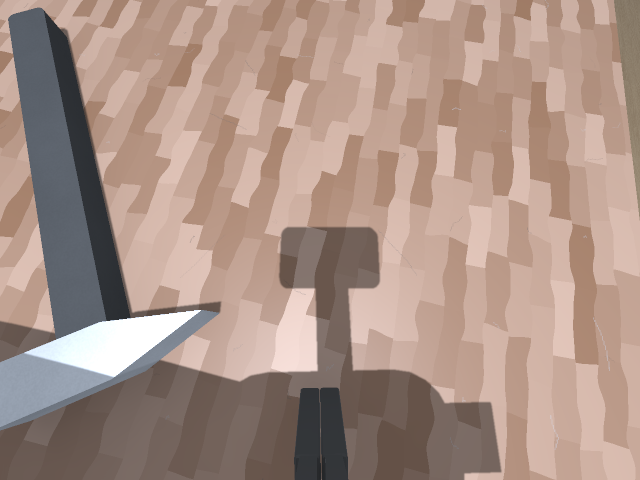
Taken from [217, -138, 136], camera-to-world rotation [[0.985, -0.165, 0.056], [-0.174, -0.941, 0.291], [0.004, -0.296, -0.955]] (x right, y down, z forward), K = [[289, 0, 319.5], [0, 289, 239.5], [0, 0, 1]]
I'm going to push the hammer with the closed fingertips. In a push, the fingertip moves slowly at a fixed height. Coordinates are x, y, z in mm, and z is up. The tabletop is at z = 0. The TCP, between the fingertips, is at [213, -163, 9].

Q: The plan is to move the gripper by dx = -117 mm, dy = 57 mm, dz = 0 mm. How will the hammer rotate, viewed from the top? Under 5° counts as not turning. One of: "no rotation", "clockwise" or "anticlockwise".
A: anticlockwise

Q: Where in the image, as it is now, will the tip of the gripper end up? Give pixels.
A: [29, 304]

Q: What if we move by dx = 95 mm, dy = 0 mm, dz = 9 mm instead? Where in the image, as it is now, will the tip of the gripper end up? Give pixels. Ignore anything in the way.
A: [563, 354]

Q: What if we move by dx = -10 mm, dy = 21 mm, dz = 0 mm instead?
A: [287, 346]

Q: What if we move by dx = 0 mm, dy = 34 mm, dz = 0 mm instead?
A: [306, 310]

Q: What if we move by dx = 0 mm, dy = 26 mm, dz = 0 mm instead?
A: [309, 329]
